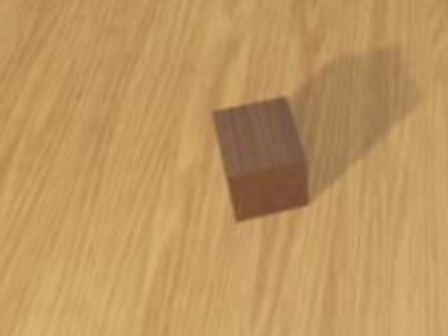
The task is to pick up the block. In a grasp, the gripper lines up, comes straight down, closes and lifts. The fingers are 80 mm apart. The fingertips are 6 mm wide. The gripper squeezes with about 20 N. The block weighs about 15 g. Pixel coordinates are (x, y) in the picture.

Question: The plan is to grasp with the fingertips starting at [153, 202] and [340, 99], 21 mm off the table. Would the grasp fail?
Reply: No.
